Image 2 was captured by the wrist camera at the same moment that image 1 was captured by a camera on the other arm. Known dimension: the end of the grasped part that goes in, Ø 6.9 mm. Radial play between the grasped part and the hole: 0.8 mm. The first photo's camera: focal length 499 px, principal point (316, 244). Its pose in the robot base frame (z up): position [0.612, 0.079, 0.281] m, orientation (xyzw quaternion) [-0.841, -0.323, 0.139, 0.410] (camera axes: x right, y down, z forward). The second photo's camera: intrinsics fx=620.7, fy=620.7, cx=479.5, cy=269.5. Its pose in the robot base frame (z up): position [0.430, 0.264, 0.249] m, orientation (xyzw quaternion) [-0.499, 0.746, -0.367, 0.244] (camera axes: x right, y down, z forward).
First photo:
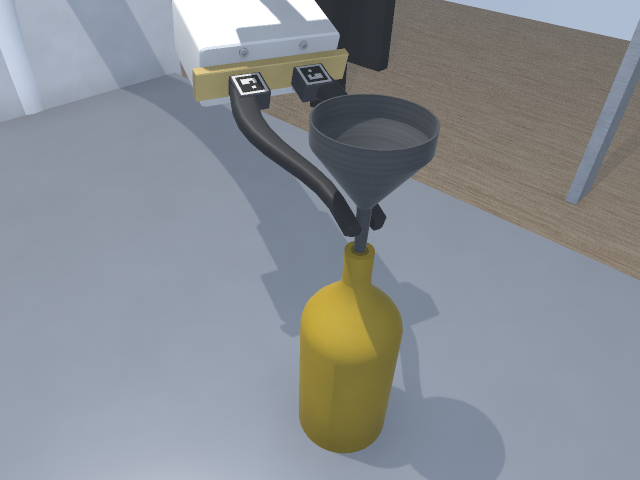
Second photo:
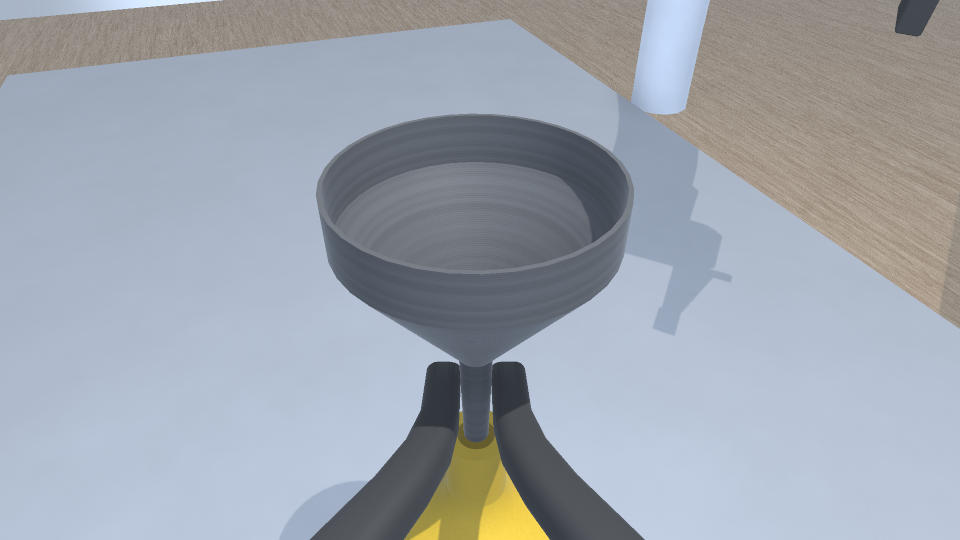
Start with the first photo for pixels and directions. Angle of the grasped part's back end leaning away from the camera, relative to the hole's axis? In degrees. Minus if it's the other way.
0

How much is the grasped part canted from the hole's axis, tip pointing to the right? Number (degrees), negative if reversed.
0

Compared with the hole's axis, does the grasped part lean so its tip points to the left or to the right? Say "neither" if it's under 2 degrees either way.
neither

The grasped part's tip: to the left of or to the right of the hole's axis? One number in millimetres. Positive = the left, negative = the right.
0.0
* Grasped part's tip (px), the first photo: (359, 249)
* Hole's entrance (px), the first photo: (359, 250)
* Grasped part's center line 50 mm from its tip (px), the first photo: (370, 153)
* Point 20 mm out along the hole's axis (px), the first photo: (363, 215)
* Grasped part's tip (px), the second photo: (476, 432)
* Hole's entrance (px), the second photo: (476, 433)
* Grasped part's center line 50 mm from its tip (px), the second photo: (475, 252)
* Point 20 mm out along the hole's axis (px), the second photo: (476, 372)
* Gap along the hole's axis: 0.4 mm
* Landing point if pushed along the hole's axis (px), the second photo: (476, 433)
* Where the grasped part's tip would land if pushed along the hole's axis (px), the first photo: (359, 250)

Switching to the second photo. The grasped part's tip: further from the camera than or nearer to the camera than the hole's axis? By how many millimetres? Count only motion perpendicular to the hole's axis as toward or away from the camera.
0.0 mm

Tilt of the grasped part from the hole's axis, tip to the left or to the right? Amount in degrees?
0 degrees
